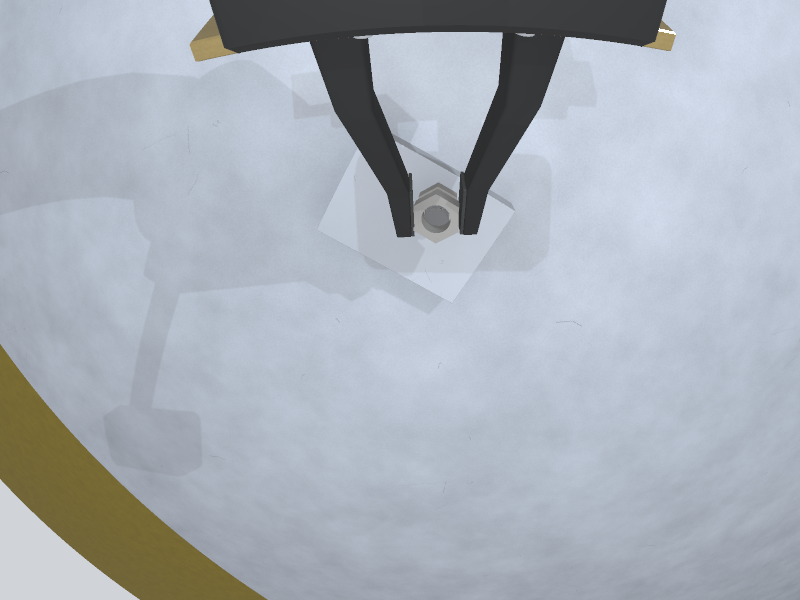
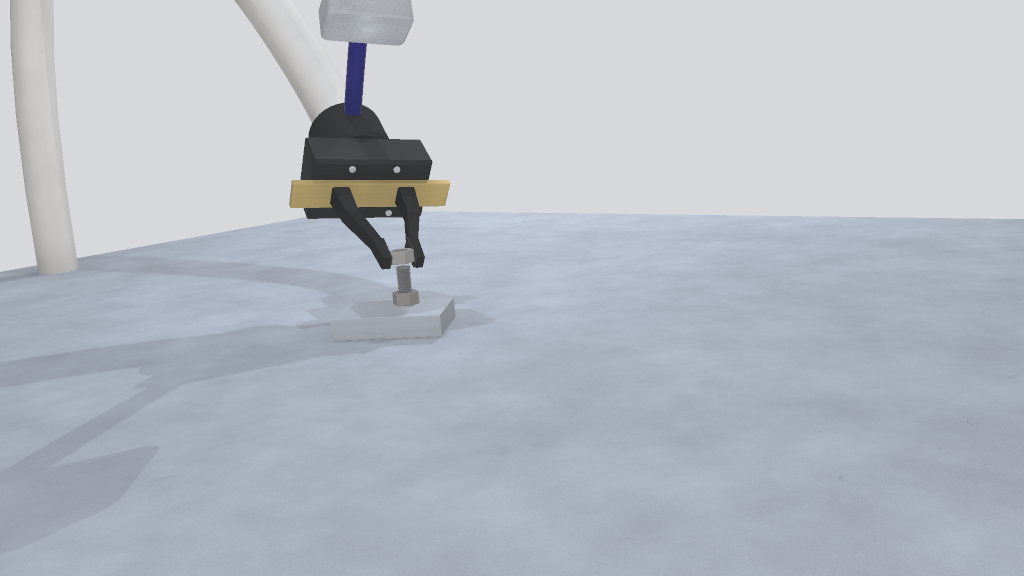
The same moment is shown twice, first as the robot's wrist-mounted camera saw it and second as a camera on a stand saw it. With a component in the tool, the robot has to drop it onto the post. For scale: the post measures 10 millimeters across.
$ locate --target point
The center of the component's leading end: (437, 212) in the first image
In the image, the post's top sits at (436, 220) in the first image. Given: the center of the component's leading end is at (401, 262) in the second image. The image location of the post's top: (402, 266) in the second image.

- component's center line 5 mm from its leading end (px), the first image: (436, 216)
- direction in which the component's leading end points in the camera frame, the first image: [0.16, -0.46, 0.87]
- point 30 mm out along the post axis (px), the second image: (398, 223)
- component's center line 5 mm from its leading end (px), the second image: (400, 255)
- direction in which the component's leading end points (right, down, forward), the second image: [0.11, 0.97, 0.21]
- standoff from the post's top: 2.2 mm
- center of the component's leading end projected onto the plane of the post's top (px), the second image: (402, 265)
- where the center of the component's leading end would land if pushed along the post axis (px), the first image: (437, 210)
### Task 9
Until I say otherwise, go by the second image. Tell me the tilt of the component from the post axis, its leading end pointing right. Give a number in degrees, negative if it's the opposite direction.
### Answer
+2
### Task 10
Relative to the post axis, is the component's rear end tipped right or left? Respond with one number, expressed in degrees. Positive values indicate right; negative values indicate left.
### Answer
-2
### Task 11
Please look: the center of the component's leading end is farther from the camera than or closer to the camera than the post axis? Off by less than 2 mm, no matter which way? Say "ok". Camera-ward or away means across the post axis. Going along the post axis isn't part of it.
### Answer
farther
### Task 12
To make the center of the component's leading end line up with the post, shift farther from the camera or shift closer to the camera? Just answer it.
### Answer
closer
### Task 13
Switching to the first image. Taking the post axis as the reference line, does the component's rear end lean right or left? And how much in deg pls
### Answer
2° left
